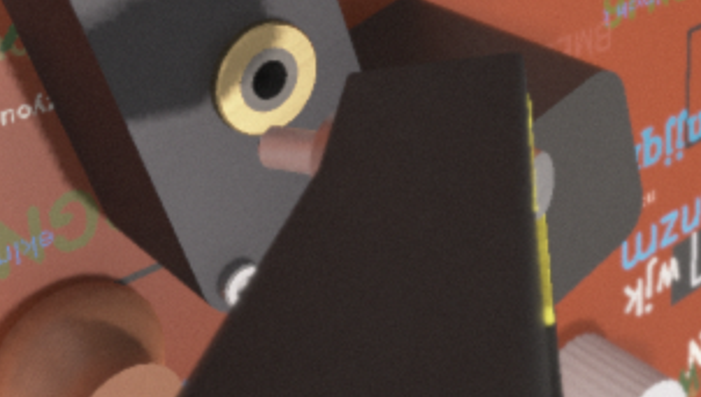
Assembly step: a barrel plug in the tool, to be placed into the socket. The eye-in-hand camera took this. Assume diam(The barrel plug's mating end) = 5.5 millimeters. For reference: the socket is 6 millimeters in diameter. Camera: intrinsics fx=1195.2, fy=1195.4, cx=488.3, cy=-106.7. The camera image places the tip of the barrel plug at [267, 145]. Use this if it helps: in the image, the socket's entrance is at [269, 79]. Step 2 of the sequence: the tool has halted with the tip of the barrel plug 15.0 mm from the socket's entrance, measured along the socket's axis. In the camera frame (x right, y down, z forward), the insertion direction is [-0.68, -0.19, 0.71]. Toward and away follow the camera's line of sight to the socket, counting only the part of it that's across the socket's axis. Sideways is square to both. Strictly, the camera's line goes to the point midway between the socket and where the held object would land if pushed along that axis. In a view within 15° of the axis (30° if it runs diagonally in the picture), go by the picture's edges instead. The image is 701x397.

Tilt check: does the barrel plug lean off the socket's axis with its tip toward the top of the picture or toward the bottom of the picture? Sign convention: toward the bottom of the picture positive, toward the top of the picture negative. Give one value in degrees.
17.2

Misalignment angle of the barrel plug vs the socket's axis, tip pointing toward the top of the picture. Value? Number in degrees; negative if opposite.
-17.2

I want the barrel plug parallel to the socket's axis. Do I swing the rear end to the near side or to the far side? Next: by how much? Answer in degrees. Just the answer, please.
near side, 12.1°

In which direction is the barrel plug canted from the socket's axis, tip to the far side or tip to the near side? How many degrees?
near side, 12.1°

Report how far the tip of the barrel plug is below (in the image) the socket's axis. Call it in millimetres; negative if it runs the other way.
8

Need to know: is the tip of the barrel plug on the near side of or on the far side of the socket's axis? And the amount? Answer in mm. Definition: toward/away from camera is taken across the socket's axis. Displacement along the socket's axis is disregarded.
near side, 7 mm

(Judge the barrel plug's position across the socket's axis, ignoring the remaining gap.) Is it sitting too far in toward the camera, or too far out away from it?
Too far in toward the camera
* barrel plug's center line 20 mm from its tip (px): [398, 164]
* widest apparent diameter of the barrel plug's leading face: 30 px
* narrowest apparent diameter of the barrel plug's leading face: 17 px
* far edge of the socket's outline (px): [283, 87]
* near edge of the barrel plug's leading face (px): [259, 140]
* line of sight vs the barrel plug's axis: 53.7°
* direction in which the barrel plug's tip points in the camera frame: [-0.89, -0.02, 0.45]
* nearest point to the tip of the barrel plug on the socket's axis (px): [330, 112]
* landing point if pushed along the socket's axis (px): [207, 109]
